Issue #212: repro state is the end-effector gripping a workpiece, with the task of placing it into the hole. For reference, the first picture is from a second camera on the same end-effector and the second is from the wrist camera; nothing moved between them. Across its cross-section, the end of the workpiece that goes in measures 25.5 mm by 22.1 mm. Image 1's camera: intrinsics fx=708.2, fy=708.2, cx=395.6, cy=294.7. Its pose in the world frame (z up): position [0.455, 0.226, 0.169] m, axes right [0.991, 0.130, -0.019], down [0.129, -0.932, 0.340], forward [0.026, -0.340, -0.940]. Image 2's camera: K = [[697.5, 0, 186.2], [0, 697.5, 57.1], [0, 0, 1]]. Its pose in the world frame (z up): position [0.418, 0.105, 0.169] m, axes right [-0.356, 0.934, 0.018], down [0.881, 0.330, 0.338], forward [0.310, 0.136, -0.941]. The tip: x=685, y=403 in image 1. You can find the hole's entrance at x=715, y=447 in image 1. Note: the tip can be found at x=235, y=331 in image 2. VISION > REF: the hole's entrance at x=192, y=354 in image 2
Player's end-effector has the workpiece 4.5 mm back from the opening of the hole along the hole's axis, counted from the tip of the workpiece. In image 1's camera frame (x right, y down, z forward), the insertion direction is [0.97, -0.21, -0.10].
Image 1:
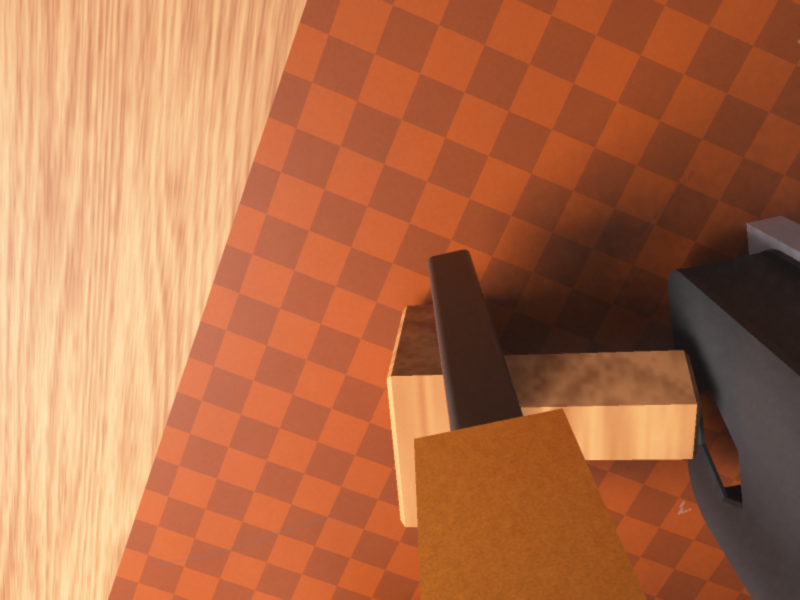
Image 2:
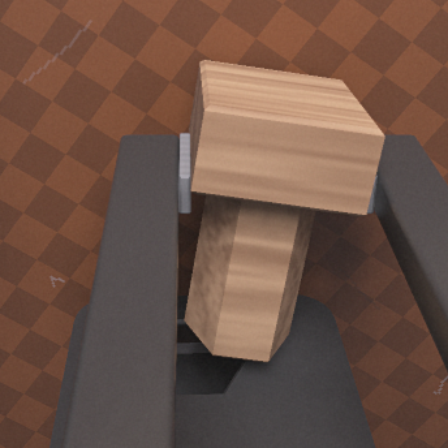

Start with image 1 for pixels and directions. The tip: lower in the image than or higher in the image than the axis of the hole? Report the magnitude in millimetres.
Higher, 10.0 mm
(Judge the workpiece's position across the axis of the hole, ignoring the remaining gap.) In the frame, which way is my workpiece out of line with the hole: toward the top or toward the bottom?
top
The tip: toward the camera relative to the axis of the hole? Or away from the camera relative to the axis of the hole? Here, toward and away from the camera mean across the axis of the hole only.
Toward
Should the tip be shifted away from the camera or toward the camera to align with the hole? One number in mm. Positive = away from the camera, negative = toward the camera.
+4.0
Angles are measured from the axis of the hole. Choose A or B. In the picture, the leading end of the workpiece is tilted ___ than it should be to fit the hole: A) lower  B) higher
A
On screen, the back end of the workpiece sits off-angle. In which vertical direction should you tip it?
Down
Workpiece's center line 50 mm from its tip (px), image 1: x=451, y=408
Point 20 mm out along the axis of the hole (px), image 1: x=622, y=465
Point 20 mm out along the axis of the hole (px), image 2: x=192, y=284
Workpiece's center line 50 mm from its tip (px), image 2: x=273, y=138
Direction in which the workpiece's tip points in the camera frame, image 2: [-0.15, 0.96, 0.25]
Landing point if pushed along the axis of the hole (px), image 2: x=235, y=346
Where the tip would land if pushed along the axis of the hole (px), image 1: x=707, y=399
